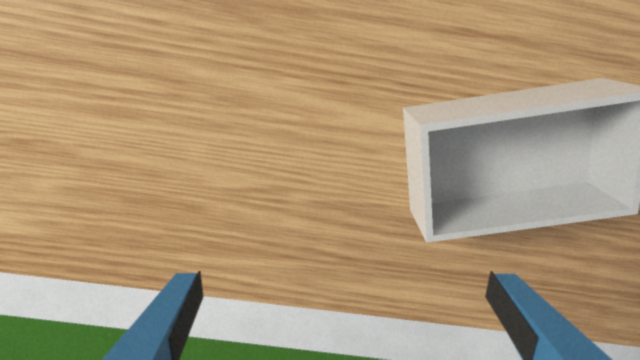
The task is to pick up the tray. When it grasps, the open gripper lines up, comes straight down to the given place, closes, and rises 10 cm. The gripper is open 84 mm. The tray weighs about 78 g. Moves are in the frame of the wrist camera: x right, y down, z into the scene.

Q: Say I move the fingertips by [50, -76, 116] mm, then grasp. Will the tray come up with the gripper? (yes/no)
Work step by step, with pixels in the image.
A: Open fingertips: [346, 101] and [490, 103]
Their height above the table: 16 mm
Way in: a finger hits the tray at [511, 111].
Answer: no

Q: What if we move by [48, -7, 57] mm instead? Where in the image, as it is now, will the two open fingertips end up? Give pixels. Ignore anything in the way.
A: [350, 234] and [542, 235]

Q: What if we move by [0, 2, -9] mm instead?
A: [192, 301] and [500, 301]
